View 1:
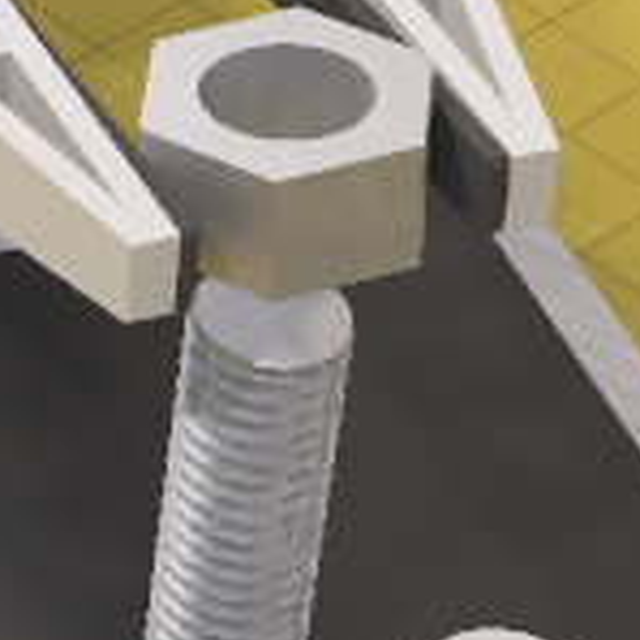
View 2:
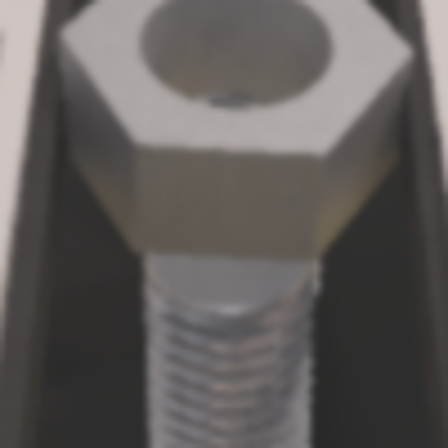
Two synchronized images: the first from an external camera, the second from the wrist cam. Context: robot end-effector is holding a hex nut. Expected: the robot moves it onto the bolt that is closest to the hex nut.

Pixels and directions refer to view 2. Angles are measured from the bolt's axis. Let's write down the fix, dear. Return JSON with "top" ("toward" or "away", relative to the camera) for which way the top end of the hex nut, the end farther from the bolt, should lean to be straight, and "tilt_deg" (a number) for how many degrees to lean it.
{"top": "away", "tilt_deg": 7}

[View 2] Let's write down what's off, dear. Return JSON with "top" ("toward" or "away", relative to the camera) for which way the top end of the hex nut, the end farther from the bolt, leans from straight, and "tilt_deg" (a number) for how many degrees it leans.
{"top": "toward", "tilt_deg": 7}

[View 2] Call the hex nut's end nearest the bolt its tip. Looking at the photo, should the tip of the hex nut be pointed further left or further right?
It should be pointed further right.

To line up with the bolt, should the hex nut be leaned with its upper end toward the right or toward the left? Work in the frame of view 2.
Its upper end should be leaned toward the left.
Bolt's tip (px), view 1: x=271, y=311
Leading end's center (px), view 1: x=284, y=214
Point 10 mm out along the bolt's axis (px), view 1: x=289, y=179
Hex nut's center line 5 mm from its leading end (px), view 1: x=285, y=142
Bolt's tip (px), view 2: x=229, y=254
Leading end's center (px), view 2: x=229, y=156
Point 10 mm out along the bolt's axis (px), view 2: x=229, y=118
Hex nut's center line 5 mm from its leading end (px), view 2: x=233, y=91
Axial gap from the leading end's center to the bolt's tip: 7.3 mm
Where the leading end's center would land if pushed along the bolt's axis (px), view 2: x=229, y=254
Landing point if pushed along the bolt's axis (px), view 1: x=271, y=310
